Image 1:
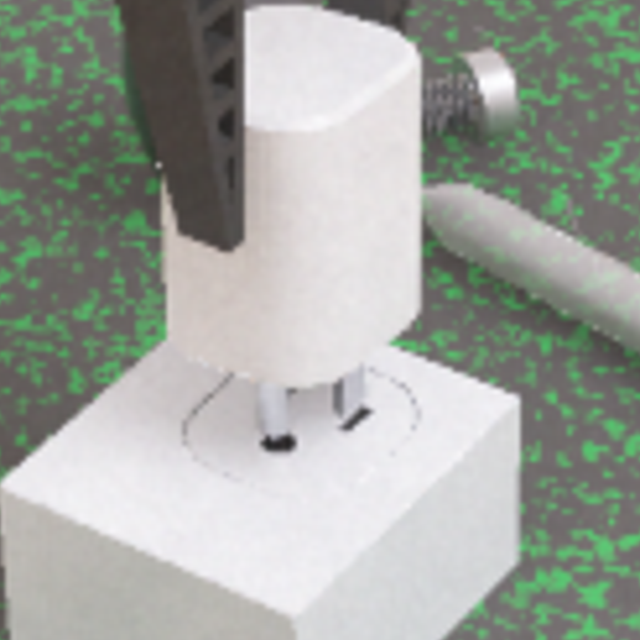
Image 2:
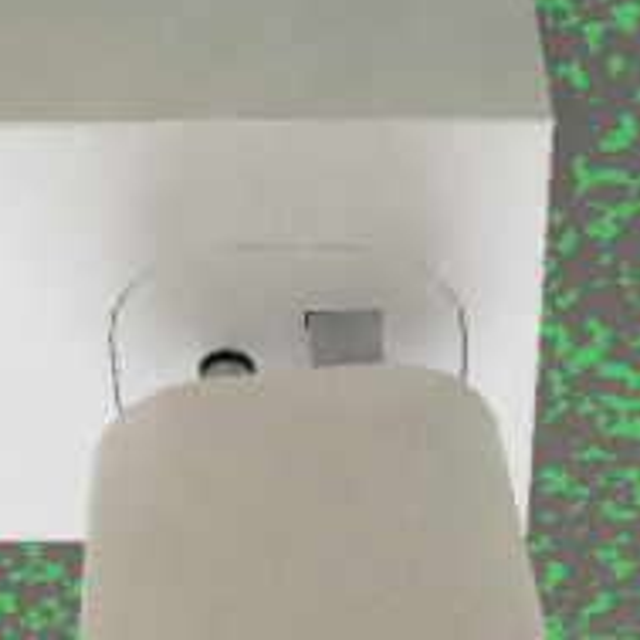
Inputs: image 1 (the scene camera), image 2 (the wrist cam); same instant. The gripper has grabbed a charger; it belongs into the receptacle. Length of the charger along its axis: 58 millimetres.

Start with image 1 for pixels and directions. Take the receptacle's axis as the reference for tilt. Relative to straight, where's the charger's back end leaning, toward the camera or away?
It's leaning away from the camera.
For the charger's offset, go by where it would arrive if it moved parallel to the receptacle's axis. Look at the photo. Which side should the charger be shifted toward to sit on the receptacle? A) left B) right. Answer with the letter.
B
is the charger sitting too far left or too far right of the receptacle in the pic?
too far left
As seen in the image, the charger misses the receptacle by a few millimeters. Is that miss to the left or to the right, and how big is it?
To the left, 1 mm
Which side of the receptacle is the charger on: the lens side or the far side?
the far side
